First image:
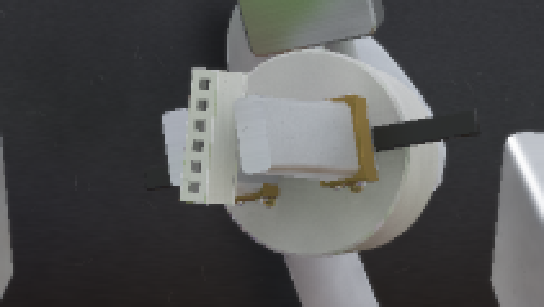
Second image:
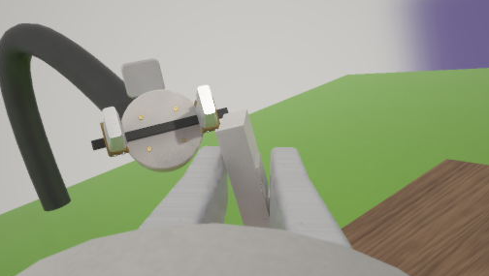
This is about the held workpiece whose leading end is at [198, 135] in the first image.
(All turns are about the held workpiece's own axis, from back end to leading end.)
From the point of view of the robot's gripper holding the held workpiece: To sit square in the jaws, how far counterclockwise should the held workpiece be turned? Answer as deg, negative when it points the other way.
-15
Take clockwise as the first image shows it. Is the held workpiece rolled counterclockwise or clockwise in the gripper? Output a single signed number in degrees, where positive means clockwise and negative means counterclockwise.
15
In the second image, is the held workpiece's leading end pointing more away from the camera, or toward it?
away
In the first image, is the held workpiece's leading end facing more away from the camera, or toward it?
toward
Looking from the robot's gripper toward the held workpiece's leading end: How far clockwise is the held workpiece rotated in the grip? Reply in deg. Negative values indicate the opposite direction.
-15
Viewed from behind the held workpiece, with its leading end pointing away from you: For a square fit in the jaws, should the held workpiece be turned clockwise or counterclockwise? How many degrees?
15 degrees clockwise
